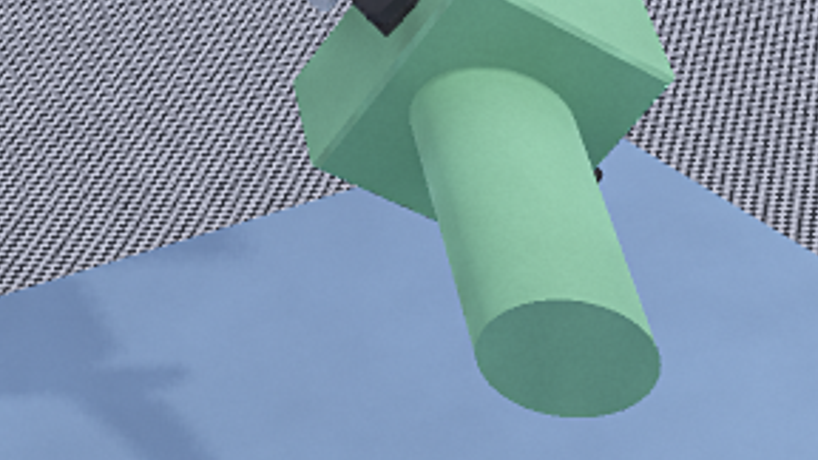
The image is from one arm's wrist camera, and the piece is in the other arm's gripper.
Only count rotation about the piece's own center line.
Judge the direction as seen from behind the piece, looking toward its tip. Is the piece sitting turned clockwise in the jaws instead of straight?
Yes
